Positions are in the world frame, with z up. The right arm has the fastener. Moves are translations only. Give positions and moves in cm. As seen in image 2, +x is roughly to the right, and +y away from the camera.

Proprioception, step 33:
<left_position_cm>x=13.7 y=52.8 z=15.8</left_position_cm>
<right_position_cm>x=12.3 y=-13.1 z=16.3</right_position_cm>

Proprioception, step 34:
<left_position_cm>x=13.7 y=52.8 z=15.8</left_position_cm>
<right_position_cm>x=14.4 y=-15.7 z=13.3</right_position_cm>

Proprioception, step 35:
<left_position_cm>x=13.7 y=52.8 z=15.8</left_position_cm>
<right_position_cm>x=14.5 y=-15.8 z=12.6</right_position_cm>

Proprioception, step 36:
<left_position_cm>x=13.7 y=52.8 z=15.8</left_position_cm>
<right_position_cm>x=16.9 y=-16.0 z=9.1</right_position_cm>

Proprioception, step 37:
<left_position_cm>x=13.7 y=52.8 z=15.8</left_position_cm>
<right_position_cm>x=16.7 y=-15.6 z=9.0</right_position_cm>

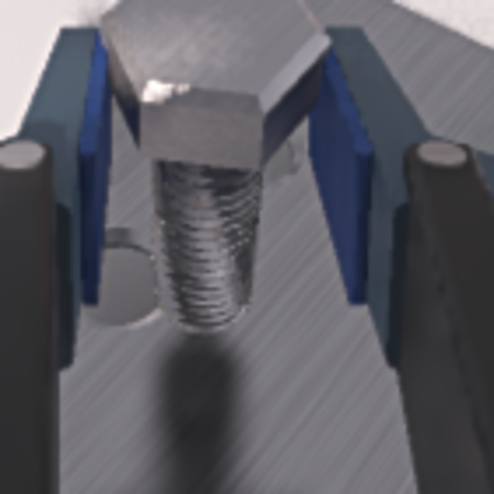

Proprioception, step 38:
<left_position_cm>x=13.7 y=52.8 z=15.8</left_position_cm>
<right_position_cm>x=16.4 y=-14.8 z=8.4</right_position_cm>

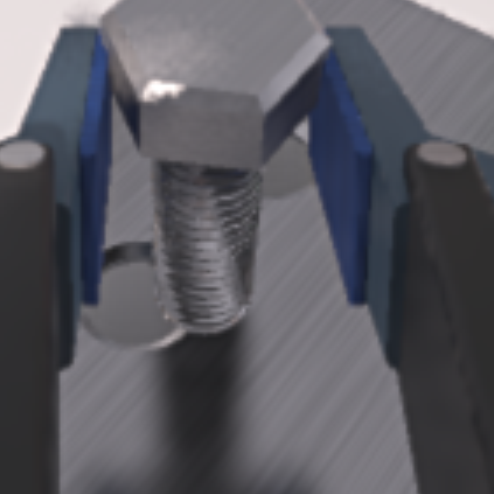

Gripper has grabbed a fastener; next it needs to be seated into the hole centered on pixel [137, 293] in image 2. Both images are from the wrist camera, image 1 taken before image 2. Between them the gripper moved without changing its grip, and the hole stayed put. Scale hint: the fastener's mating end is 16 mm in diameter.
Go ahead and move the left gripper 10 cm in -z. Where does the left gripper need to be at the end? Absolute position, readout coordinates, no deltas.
x=13.7 y=52.8 z=5.8
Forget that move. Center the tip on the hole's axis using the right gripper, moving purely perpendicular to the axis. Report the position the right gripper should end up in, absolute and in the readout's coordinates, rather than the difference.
x=15.3 y=-14.6 z=8.4
